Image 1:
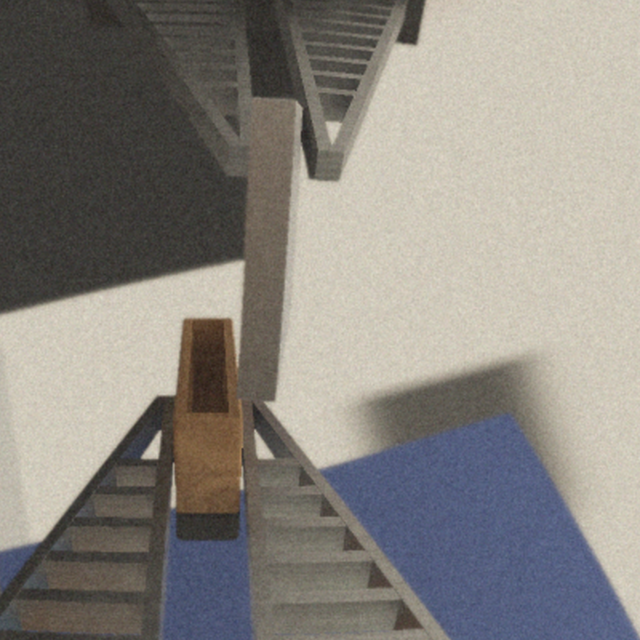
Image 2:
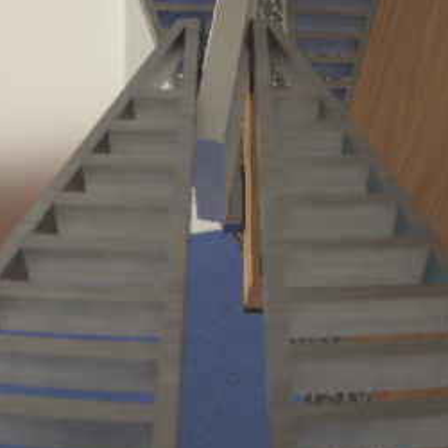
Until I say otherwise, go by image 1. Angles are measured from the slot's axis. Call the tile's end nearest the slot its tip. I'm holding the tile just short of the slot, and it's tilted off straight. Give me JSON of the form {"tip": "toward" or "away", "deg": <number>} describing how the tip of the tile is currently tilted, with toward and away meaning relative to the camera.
{"tip": "toward", "deg": 3}
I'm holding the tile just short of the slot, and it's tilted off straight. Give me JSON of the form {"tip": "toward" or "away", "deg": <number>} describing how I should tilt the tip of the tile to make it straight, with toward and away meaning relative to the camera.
{"tip": "away", "deg": 3}
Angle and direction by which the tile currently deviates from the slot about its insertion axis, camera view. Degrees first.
9° clockwise
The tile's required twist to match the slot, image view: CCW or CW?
CCW
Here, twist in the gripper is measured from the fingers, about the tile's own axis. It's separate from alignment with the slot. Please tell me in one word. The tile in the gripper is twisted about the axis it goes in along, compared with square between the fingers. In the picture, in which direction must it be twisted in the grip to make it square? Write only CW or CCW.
CCW
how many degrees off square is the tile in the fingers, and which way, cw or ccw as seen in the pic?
9° cw
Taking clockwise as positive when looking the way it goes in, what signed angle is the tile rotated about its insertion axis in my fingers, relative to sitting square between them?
9°
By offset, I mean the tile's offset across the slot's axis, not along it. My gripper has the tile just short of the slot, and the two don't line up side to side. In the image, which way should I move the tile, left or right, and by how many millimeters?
Left, 10.3 mm
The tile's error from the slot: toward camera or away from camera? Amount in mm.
Toward camera, 8.9 mm.
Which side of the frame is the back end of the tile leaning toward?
Right
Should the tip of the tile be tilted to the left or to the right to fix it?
The tip should be tilted to the right.
